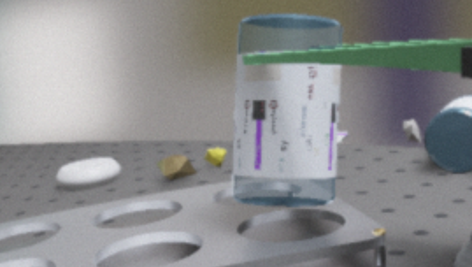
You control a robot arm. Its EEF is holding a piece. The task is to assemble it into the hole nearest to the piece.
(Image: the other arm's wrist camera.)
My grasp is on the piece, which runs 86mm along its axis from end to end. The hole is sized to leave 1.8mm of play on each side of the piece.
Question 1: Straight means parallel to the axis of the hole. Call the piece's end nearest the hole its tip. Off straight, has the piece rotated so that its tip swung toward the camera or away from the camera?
Toward the camera
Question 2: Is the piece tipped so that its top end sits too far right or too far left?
right
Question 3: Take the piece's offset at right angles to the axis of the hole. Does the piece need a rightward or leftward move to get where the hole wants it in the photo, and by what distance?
Rightward, 2.8 mm
